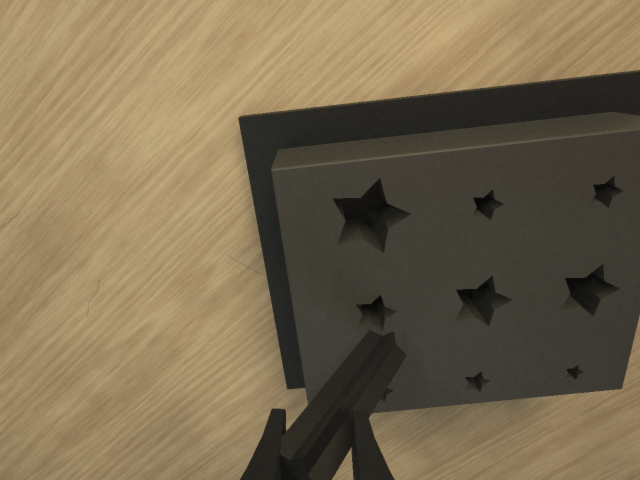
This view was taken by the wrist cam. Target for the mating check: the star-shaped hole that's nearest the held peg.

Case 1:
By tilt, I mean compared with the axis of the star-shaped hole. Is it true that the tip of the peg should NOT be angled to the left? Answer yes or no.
no
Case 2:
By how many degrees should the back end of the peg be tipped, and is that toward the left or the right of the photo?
29°, toward the right.
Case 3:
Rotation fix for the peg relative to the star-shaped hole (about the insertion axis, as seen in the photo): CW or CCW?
CCW
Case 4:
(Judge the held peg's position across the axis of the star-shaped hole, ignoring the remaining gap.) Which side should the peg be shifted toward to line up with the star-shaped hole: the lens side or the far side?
the lens side
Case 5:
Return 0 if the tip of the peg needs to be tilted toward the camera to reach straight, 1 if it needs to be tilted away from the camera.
0
